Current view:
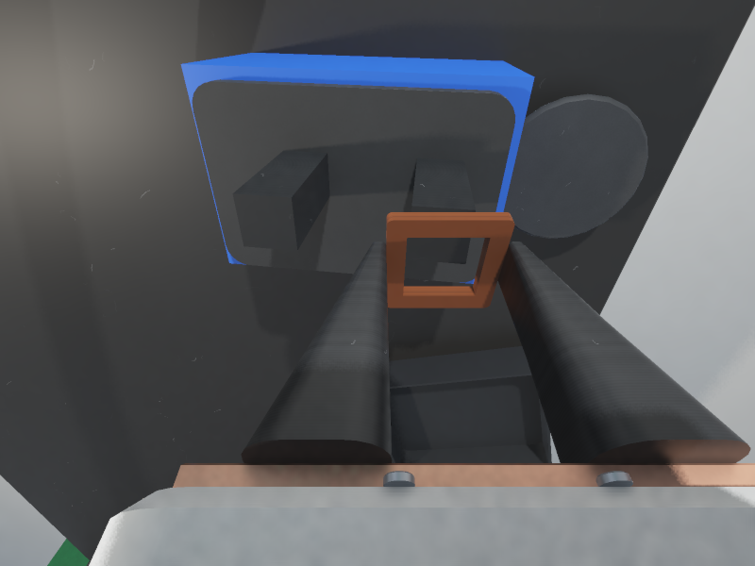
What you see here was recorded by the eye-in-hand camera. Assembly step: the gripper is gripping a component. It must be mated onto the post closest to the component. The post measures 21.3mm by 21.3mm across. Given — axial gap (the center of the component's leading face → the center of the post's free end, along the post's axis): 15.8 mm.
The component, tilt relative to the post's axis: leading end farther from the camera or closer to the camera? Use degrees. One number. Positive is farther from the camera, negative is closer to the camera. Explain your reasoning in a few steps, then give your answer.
If it were straight, the component would be seen about 31° from end-on
It's seen about 41° from end-on
Its tail end leans 41 - 31 = 10° farther from the camera, so its leading end points closer to the camera
=> -10
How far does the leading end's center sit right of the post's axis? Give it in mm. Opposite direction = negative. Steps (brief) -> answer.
Leading end at (441, 259), post at (439, 236)
Gap along the axis ≈ 15.8 mm
Pushed straight on, it lands at (440, 236)
Its miss has a component of 1.0 px right
Scale that way ≈ 2.89 px/mm
Offset = 1.0 / 2.89 = 0.3 mm
=> 0.3
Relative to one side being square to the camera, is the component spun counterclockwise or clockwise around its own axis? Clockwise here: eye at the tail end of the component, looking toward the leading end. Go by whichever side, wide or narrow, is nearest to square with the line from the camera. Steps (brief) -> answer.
Across its leading end, its midline runs from (385, 259) to (498, 259)
Square to the camera, that would run from (387, 270) to (499, 248)
So it's rolled about 15° clockwise
=> Clockwise
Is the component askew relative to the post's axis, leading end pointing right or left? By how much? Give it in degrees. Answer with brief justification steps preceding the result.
Leading end at (441, 259)
10 mm back along its center line: (446, 281)
If it were straight, that would be at (442, 277)
The difference has a component of 3.3 px right
At about 3.43 px/mm, that's 3.3 / 3.43 = 1.0 mm
Its tail end leans asin(1.0 / 10) = 6° that way, so its leading end points left
=> Left, 6°
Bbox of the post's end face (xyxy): [407, 205, 475, 264]
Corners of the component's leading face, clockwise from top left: (386, 211), (512, 211), (486, 298), (384, 298)
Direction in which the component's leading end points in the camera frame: [0.00, -0.69, 0.72]
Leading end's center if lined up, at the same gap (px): (440, 259)
